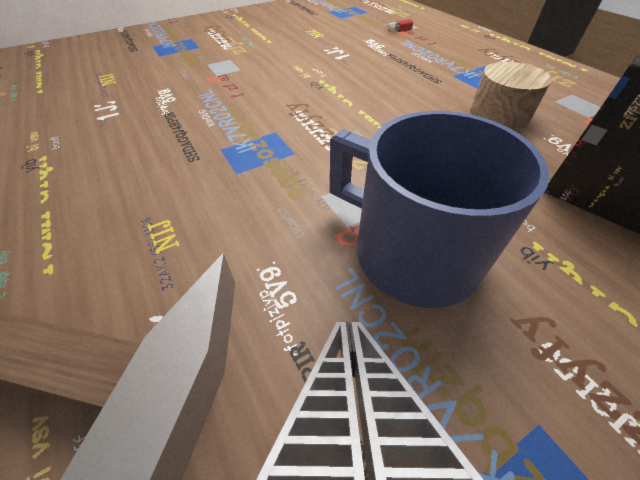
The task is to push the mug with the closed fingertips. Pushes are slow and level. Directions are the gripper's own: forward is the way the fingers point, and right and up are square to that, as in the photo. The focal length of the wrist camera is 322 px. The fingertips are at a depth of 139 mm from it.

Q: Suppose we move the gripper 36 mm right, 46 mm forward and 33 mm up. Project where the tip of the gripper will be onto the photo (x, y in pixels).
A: (410, 234)

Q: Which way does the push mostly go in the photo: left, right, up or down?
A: up

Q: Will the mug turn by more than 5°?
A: No.

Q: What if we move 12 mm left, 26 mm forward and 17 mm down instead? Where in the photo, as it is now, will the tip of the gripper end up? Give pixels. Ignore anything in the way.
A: (321, 335)

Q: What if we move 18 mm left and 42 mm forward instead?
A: (310, 293)
